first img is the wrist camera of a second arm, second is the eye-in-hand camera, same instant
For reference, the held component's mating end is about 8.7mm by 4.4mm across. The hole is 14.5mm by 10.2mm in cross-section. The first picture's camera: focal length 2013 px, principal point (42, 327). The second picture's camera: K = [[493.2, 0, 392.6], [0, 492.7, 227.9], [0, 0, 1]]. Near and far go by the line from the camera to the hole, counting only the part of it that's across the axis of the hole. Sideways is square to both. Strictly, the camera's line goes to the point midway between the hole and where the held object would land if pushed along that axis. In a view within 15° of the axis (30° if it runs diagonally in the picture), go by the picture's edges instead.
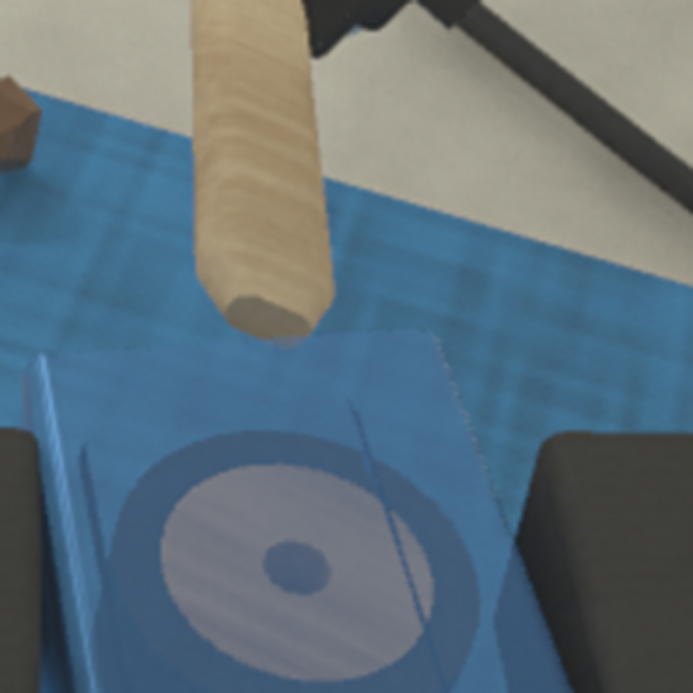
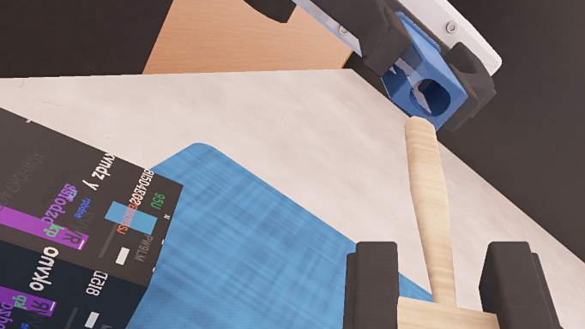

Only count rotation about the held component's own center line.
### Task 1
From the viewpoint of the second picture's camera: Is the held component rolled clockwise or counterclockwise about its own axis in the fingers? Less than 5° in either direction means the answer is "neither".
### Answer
clockwise
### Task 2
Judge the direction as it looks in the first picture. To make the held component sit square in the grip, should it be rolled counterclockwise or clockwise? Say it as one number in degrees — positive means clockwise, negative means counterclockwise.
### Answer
15
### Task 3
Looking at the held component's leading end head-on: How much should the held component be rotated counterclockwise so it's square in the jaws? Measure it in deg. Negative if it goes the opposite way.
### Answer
-15
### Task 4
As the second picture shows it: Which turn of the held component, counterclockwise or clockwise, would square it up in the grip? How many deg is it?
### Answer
15° counterclockwise
